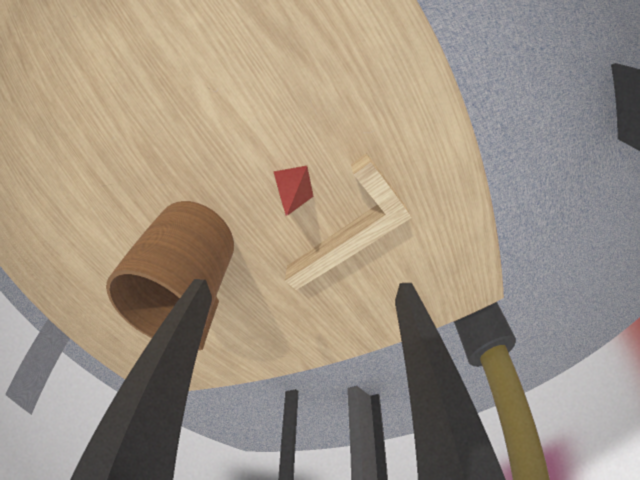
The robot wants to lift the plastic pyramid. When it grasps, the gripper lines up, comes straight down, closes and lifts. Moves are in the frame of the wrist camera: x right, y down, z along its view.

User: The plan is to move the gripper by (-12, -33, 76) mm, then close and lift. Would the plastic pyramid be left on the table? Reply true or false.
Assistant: true

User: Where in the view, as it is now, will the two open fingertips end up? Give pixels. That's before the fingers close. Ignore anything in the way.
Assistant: (232, 229) and (354, 229)

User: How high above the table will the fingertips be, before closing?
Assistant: 34 mm
